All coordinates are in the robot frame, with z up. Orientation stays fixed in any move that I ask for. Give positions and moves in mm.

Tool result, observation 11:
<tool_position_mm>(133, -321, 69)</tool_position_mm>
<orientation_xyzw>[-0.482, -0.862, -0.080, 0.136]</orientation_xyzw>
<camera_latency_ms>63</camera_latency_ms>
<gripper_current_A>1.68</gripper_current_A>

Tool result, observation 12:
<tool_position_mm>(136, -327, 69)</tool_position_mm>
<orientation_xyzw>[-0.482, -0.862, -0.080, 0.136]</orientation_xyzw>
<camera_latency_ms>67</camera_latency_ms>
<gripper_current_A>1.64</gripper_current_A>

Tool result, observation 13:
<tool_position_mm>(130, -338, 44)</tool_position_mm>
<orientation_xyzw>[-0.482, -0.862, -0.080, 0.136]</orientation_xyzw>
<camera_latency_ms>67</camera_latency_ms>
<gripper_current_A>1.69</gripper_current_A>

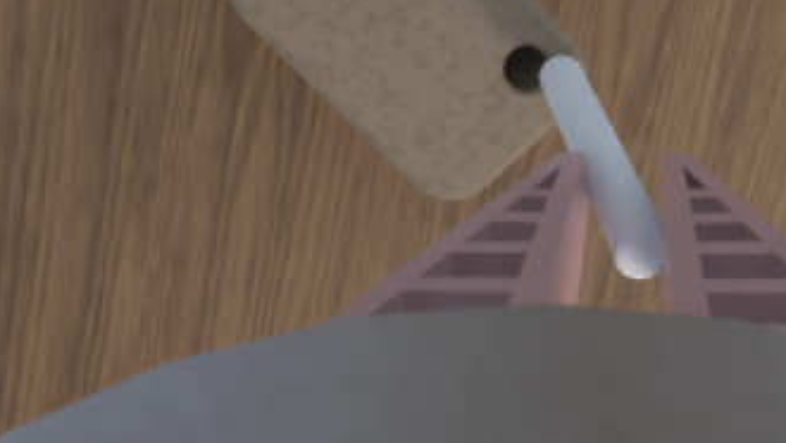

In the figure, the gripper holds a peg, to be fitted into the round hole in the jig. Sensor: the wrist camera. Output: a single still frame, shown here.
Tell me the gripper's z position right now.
44 mm
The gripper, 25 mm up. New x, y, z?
(130, -338, 69)
